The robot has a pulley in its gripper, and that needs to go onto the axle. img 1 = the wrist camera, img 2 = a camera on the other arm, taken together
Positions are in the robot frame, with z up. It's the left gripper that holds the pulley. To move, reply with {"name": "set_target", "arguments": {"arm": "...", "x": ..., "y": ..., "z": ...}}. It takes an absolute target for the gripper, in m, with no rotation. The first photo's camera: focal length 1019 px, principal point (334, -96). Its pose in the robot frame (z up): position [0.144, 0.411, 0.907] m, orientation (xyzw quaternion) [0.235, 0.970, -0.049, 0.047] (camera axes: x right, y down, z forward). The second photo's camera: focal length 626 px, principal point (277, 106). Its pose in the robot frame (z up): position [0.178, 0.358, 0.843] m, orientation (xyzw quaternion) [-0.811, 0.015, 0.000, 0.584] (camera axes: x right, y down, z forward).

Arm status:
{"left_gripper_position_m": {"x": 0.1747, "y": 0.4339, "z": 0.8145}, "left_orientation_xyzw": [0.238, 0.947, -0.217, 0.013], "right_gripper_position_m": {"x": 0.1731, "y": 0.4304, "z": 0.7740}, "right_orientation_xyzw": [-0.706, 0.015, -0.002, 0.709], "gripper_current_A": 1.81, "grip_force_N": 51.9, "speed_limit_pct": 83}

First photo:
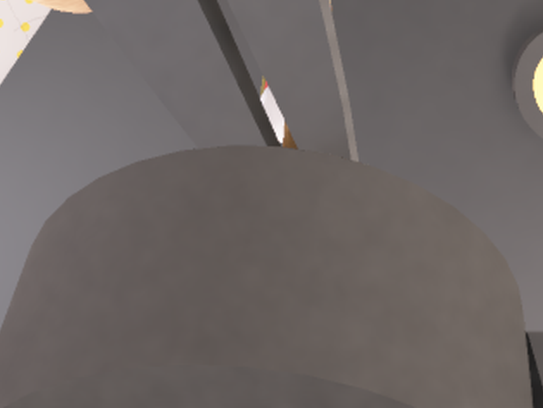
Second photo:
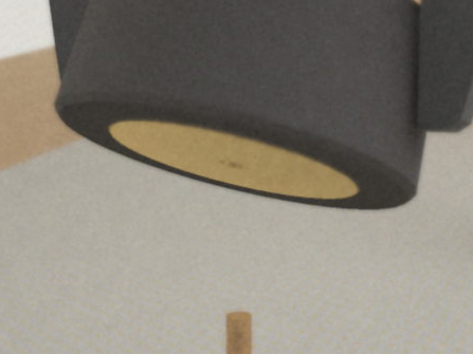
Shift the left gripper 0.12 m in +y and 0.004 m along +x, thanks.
{"name": "set_target", "arguments": {"arm": "left", "x": 0.1787, "y": 0.5539, "z": 0.8145}}
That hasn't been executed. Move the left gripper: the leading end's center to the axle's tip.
{"name": "set_target", "arguments": {"arm": "left", "x": 0.1747, "y": 0.4308, "z": 0.7939}}
